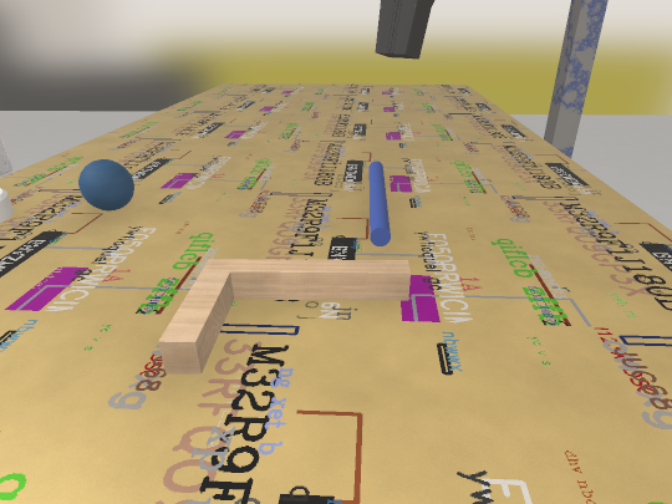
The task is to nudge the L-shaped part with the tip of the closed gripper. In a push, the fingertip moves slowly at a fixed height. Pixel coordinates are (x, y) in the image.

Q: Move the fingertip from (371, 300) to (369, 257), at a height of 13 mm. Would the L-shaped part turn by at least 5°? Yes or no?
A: Yes
